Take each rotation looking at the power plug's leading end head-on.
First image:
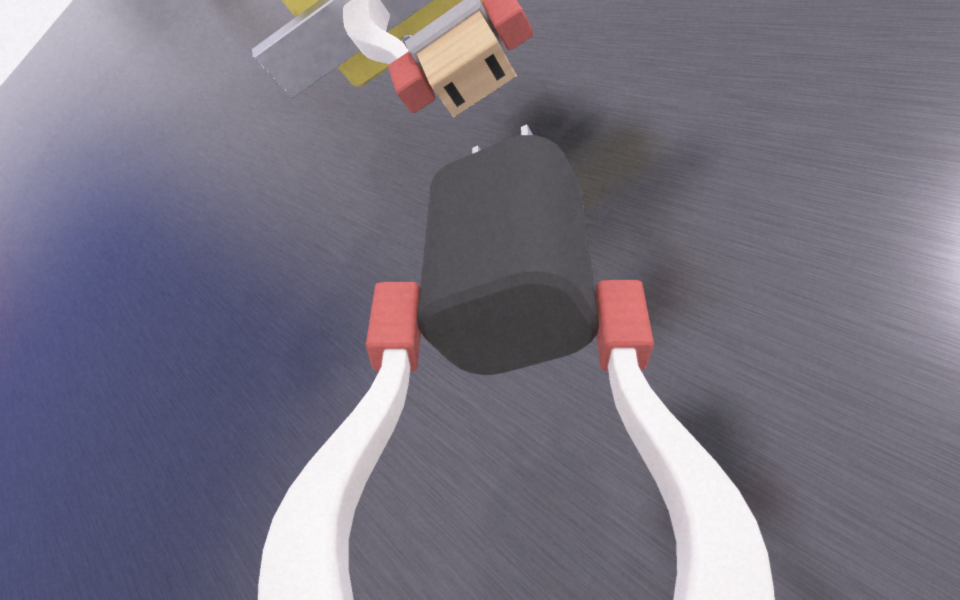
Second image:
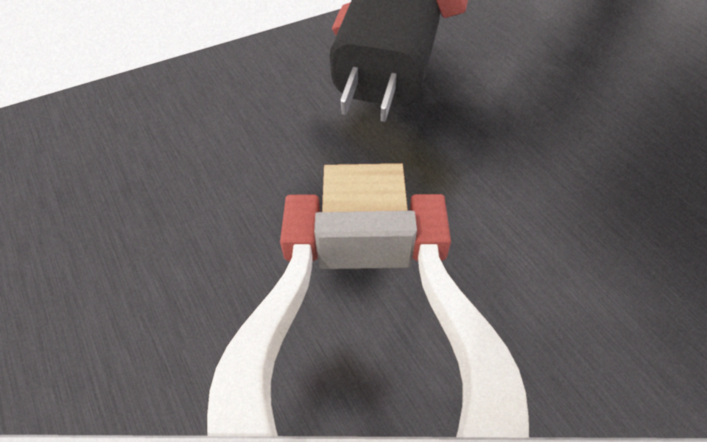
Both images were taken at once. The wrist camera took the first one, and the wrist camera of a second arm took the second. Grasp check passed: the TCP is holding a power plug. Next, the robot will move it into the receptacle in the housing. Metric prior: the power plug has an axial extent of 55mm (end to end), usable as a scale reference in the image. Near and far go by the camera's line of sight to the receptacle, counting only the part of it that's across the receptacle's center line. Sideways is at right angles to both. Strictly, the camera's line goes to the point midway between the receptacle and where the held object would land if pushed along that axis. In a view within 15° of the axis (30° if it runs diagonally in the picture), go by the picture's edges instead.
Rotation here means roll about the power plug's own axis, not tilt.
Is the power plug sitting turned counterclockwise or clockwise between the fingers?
clockwise
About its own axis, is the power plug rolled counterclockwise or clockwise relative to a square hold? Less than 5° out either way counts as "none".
clockwise
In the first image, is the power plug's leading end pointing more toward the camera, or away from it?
away
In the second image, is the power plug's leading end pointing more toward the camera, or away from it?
toward
